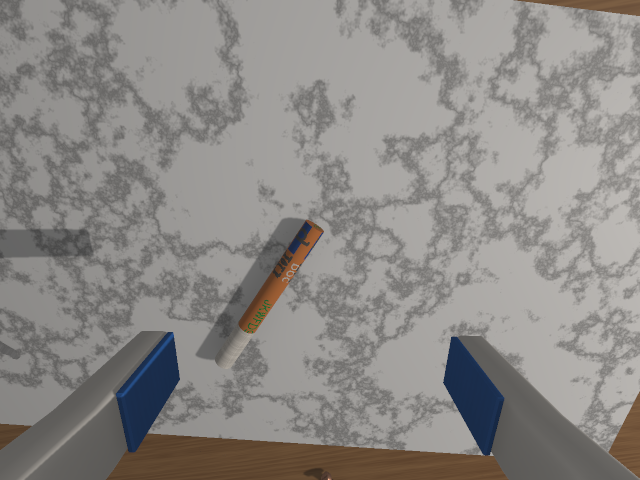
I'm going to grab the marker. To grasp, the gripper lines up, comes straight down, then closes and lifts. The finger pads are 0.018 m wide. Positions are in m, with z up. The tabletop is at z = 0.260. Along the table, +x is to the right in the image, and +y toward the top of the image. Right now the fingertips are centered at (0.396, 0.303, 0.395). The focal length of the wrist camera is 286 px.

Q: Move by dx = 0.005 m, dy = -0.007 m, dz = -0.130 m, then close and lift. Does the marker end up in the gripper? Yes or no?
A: Yes
